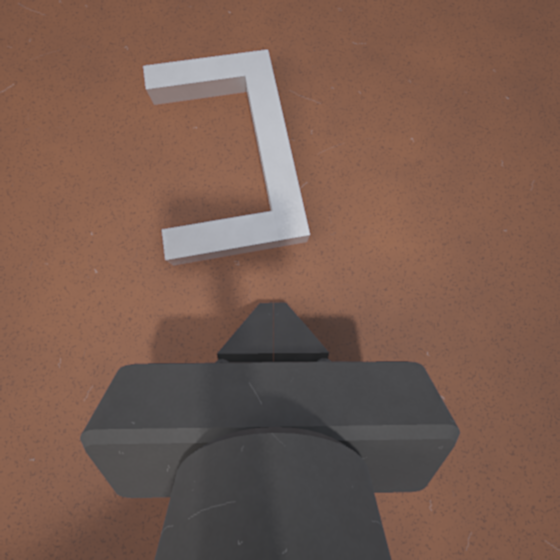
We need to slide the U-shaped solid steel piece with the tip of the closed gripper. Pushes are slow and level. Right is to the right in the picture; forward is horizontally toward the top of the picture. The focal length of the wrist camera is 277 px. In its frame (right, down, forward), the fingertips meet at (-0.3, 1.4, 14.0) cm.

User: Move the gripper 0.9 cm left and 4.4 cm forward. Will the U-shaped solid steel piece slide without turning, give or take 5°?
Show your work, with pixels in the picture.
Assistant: The push goes from (273, 308) to (256, 226).
In the picture, it goes mostly up.
The center of mass is at (241, 148).
The push's line passes through the center of mass.
Pushing up, through the center of mass, slides it with almost no turn.
Answer: Yes.
